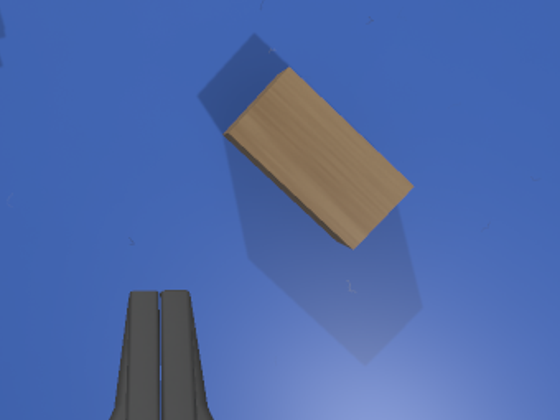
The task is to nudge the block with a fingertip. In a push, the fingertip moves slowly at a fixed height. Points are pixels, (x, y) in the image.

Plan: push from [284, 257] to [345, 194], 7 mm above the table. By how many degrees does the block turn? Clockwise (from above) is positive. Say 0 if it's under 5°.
-28
